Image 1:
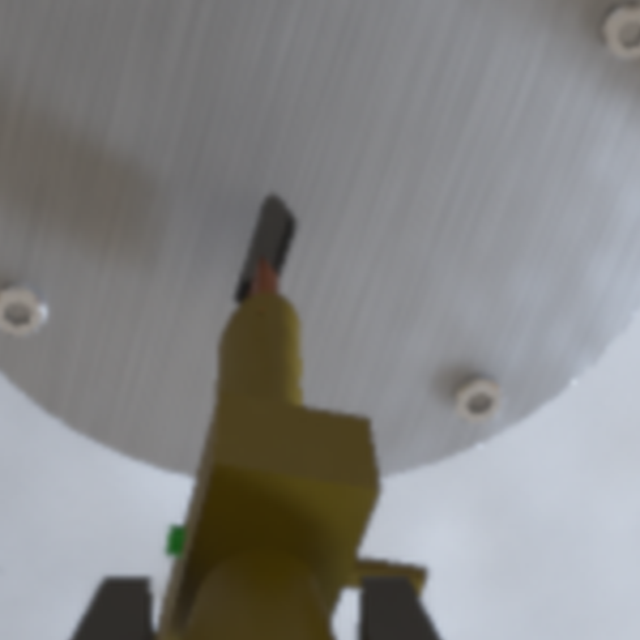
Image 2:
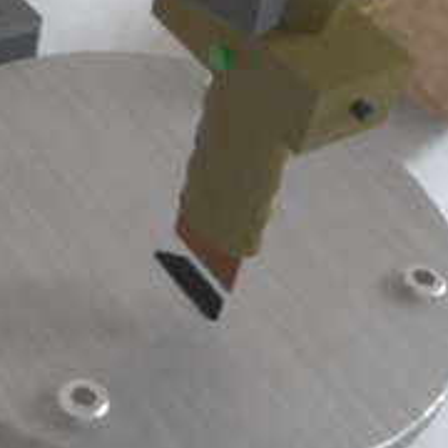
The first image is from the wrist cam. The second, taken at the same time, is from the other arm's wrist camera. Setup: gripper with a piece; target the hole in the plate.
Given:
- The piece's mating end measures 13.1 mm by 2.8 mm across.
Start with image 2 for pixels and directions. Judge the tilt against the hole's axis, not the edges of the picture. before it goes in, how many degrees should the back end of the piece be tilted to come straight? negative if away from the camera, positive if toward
-5°
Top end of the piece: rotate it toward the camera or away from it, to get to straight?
Away
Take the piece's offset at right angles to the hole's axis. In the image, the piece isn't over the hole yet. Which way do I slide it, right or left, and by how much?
Left, 1.4 mm
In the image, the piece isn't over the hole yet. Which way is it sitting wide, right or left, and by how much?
Right, 1.4 mm
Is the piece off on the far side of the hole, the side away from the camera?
No
